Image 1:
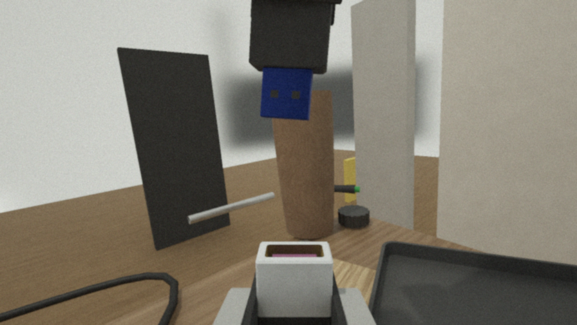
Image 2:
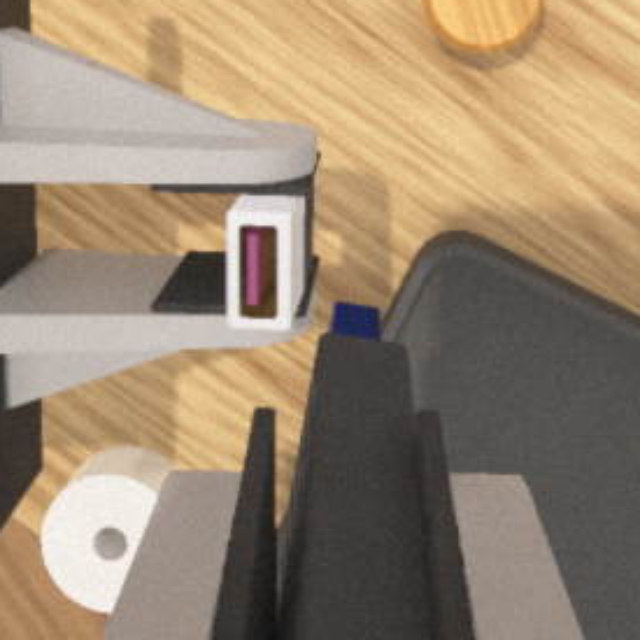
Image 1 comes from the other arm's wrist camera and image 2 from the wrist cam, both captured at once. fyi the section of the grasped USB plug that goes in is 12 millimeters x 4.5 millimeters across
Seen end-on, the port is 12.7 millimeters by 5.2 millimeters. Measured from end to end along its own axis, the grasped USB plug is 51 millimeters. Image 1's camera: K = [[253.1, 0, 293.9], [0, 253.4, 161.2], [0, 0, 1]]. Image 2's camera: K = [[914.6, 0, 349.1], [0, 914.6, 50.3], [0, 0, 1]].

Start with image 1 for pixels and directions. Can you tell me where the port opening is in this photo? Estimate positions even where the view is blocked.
[294, 250]
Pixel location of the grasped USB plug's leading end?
[285, 118]
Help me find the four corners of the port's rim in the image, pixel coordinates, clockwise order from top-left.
[266, 244], [322, 244], [324, 257], [264, 257]
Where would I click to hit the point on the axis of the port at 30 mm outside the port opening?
[294, 111]
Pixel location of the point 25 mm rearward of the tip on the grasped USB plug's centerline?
[292, 14]
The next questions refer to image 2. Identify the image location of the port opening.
[258, 272]
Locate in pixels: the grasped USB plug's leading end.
[346, 358]
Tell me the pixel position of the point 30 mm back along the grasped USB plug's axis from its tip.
[343, 595]
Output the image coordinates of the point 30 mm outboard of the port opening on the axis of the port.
[201, 382]
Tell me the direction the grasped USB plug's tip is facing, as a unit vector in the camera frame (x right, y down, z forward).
[0.00, -0.20, 0.98]
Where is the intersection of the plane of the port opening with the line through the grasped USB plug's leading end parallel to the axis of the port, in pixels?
[366, 259]
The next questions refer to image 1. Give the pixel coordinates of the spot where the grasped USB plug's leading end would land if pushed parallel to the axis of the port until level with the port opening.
[285, 222]
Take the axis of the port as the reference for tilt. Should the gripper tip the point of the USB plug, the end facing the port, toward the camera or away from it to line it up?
Away from it
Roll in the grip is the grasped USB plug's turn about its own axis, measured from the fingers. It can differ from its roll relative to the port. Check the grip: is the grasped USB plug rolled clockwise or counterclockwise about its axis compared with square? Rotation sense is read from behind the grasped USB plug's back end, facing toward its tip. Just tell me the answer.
clockwise
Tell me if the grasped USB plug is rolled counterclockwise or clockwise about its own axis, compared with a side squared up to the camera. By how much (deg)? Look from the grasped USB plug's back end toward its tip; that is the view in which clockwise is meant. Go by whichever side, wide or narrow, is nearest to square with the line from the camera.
clockwise, 11 deg
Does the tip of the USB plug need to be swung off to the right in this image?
Yes.
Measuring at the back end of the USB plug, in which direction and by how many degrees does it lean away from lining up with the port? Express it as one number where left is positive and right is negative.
-4°
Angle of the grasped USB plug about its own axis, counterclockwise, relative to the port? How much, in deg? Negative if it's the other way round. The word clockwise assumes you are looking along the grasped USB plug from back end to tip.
-9
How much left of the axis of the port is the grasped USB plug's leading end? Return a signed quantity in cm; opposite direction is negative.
0.2
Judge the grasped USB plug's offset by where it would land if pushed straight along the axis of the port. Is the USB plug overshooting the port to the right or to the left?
left
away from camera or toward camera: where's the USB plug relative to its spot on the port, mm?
away from camera, 14 mm
